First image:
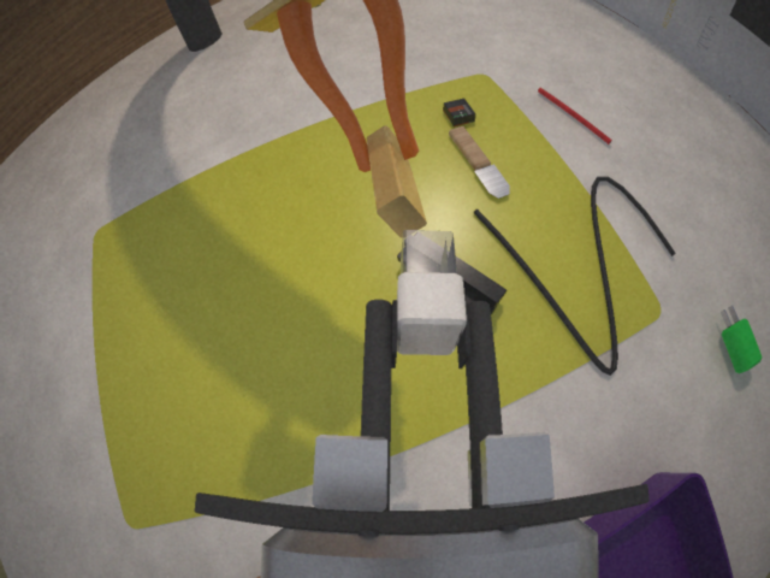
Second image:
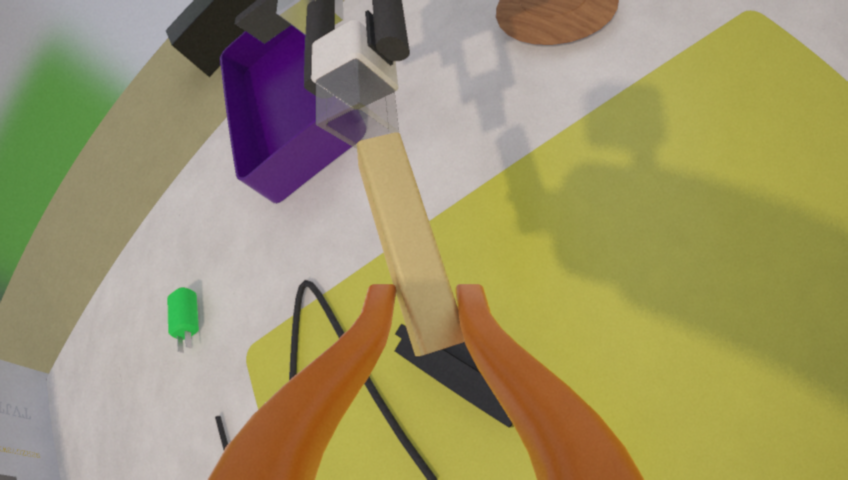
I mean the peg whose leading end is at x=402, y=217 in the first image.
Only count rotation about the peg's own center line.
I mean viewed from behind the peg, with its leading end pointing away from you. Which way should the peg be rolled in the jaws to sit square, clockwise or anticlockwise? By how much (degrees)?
7° anticlockwise
